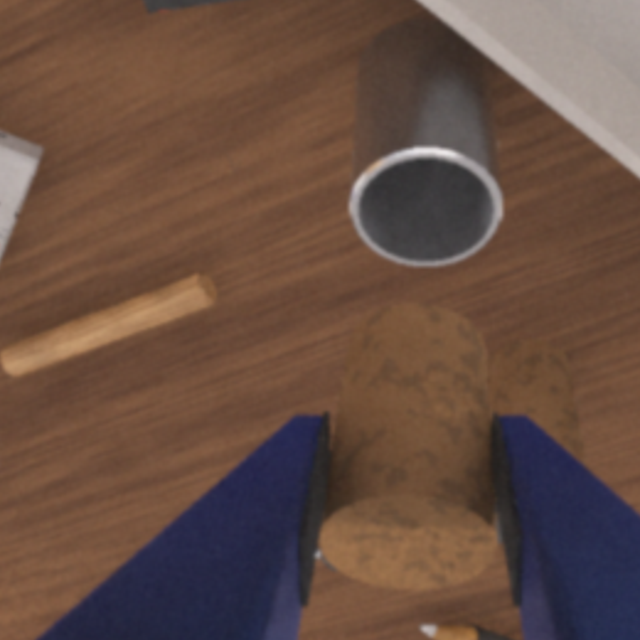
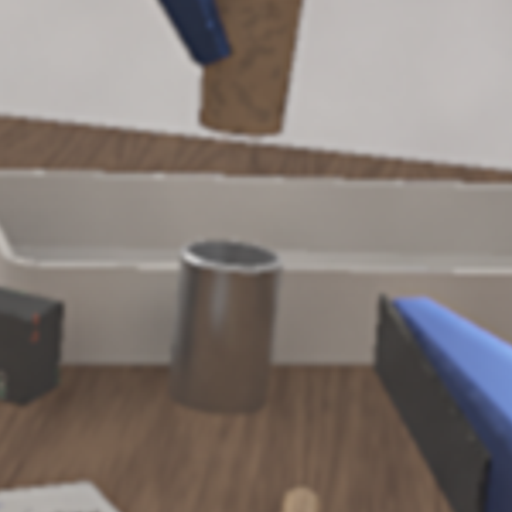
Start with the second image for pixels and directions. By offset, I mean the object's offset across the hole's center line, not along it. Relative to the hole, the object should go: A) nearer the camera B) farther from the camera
B
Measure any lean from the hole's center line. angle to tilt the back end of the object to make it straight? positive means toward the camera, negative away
-3°
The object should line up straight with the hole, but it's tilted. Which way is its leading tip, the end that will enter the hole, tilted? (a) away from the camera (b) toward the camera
a
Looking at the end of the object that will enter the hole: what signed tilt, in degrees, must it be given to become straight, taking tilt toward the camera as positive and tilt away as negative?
3°
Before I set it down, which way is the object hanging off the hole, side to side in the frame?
Left
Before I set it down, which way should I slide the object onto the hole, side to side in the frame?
Right
